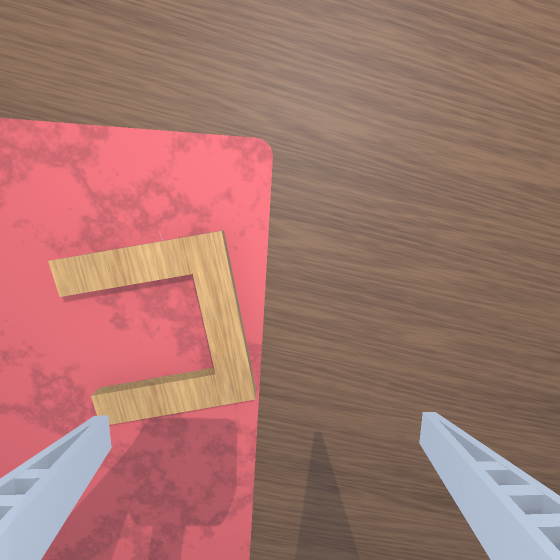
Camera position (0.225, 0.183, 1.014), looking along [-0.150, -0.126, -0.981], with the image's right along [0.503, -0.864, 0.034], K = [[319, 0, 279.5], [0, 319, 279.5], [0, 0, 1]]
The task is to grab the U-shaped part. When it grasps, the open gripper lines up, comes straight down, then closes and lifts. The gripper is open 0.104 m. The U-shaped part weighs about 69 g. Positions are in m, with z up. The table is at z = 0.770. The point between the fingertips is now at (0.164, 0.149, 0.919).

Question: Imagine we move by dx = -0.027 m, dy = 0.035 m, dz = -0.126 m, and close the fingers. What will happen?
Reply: The fingers miss it, and close on air.

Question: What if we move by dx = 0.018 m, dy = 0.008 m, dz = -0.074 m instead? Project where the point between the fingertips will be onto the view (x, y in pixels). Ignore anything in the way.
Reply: (272, 310)

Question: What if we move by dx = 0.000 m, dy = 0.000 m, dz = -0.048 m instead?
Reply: (268, 365)
